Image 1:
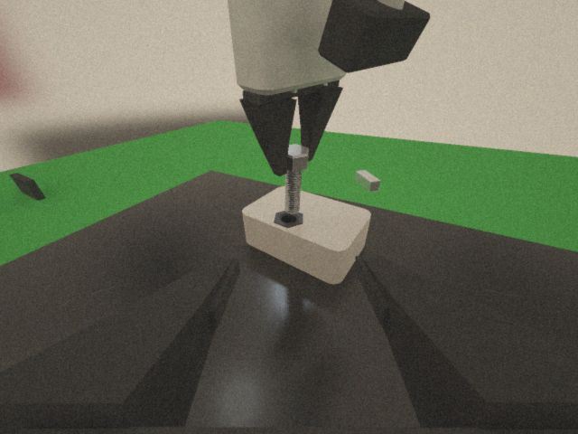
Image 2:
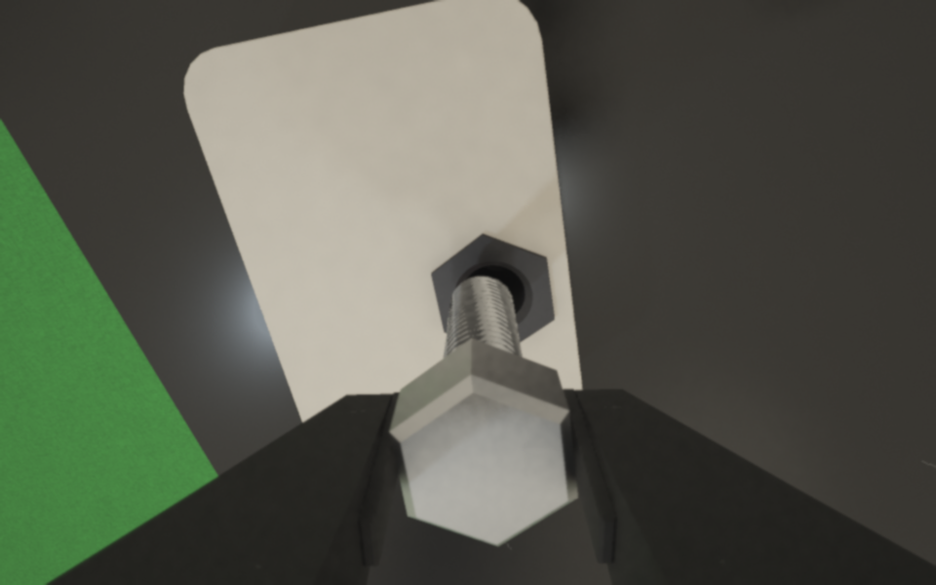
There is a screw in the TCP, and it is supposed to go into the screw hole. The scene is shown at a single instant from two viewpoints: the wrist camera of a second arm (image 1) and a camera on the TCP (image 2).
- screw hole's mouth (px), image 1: (288, 217)
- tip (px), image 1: (292, 209)
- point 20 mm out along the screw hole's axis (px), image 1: (288, 201)
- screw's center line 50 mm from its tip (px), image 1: (293, 167)
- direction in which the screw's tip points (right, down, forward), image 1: [-0.02, 0.76, 0.65]
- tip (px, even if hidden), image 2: (481, 305)
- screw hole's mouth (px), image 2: (493, 297)
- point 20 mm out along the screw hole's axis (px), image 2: (489, 334)
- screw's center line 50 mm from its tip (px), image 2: (483, 408)
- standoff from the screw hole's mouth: 10 mm
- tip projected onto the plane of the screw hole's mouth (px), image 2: (483, 288)
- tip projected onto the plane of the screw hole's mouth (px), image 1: (292, 217)
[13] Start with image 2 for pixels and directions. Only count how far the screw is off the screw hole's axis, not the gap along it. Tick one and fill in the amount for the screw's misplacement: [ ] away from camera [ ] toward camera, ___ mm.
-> Toward camera, 2 mm
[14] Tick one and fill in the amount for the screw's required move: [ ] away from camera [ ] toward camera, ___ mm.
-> Away from camera, 2 mm
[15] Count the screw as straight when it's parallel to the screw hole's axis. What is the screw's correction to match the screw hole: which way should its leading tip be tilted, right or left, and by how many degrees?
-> Right, 4 degrees
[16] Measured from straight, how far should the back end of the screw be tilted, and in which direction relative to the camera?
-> 7°, away from the camera
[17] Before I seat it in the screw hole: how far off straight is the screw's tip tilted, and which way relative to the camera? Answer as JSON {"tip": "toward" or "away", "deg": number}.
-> {"tip": "away", "deg": 7}
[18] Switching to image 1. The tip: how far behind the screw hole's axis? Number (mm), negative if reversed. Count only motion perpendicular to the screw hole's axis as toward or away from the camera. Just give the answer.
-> 0
